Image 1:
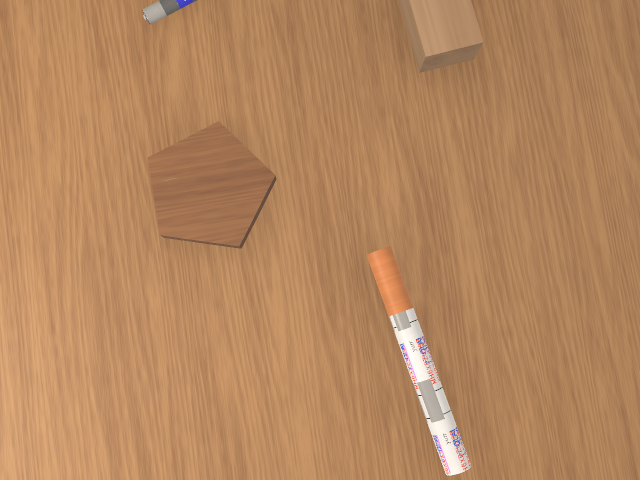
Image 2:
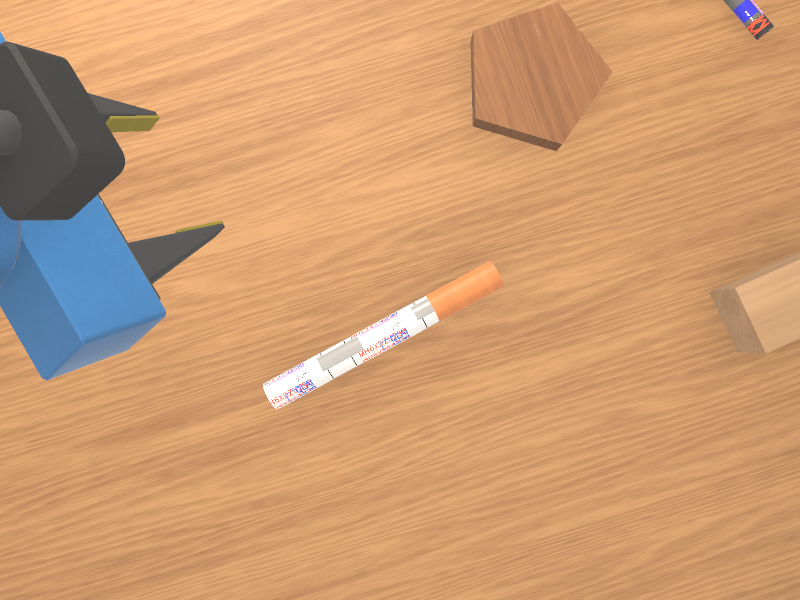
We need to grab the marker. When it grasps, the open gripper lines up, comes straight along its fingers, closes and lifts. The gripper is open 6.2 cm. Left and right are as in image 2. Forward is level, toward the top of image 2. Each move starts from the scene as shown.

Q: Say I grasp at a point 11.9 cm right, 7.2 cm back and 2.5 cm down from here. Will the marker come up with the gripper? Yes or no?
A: Yes

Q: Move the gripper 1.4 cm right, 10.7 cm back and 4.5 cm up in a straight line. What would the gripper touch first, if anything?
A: Nothing

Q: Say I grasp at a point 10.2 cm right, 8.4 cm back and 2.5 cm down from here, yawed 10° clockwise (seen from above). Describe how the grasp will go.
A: It's held firmly, and lifts cleanly.

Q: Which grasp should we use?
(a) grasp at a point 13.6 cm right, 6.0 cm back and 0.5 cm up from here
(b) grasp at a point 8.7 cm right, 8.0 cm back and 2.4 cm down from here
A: (b)

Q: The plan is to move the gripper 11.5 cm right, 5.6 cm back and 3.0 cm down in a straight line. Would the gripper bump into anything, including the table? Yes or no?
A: Yes

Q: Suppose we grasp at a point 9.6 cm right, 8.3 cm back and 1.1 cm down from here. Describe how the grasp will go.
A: The fingers miss it, and close on air.

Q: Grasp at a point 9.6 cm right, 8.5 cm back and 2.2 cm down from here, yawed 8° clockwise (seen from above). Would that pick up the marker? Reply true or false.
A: true

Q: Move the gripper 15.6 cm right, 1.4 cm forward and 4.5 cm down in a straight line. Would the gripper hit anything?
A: Yes

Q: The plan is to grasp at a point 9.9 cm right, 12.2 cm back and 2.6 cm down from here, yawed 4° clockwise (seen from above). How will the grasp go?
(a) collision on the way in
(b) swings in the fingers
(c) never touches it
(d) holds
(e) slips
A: a

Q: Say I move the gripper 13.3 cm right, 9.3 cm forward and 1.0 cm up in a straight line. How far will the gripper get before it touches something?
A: All the way

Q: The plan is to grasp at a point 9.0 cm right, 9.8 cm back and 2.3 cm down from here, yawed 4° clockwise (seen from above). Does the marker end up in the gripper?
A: Yes

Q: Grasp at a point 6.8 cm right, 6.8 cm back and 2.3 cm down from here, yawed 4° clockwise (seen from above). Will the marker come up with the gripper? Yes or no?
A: No

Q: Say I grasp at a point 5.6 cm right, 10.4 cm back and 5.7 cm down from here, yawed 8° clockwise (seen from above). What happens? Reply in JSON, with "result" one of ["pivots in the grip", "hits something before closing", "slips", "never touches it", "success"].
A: {"result": "hits something before closing"}
